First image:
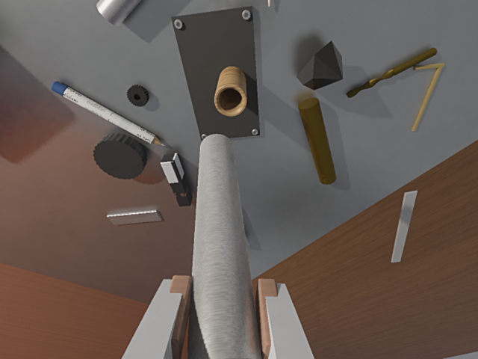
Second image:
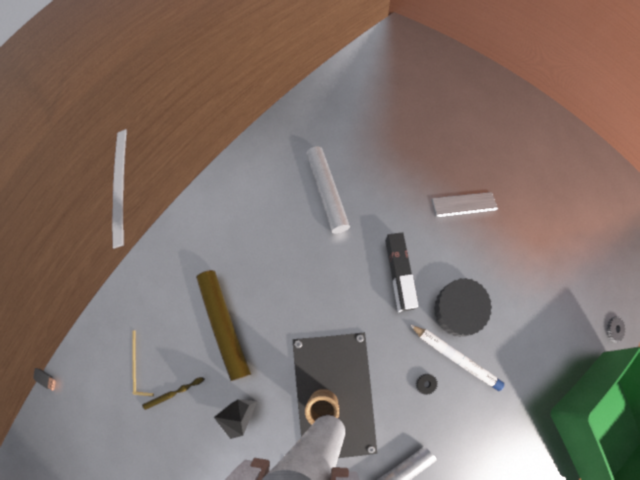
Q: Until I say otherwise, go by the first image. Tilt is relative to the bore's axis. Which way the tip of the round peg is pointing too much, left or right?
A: It points too much to the left.
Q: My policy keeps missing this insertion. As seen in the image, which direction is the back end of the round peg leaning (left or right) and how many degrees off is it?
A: Right, 6 degrees
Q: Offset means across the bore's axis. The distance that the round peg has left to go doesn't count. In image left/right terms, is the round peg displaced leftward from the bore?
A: Yes
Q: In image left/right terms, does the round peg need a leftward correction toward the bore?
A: No
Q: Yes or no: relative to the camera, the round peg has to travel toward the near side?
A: Yes
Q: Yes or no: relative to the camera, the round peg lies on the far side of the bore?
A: Yes
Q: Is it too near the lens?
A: No
